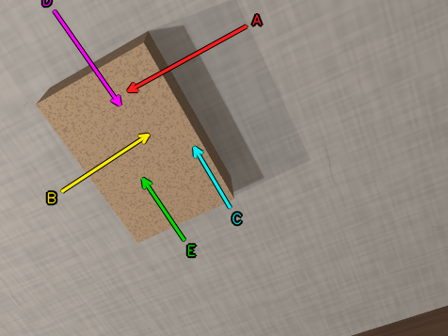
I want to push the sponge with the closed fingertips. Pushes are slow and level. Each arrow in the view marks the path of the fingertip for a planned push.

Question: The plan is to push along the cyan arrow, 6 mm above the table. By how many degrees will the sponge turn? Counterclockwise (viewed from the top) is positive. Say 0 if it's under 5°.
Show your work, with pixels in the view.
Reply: The push goes from (229, 207) to (194, 148).
In the view, it goes mostly up.
The center of mass is at (142, 143). Projected to the push's height, it's at (143, 138).
The push's line passes right of the center of mass.
Pushing up, right of the center of mass, turns it counterclockwise.
Answer: 13
